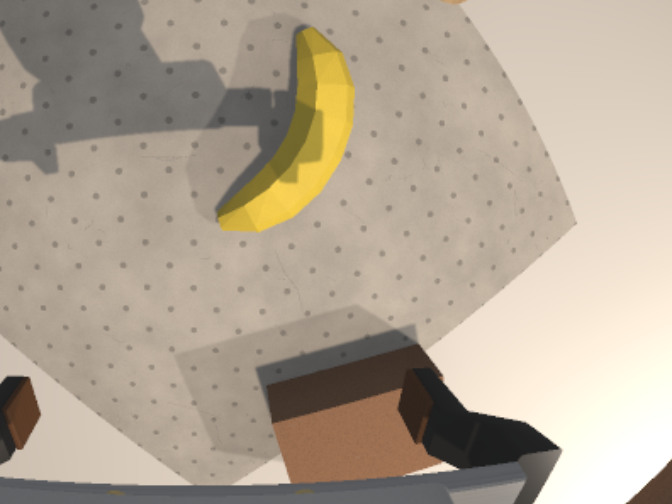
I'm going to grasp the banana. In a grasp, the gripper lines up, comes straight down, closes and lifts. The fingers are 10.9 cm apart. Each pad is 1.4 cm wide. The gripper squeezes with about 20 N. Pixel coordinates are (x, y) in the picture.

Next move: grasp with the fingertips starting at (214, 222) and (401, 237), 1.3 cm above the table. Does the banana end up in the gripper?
No.
